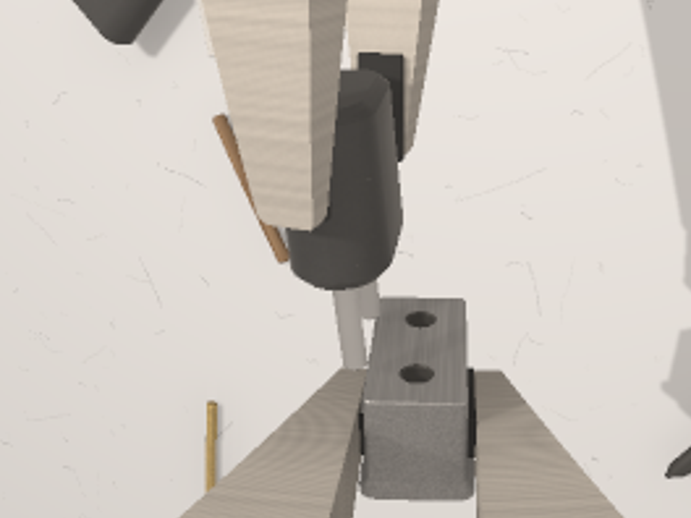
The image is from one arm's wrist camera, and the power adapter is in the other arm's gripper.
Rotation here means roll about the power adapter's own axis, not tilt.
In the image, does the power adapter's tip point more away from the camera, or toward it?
away
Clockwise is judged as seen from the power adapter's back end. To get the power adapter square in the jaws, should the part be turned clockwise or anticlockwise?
clockwise
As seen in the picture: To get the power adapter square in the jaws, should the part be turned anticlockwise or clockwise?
clockwise
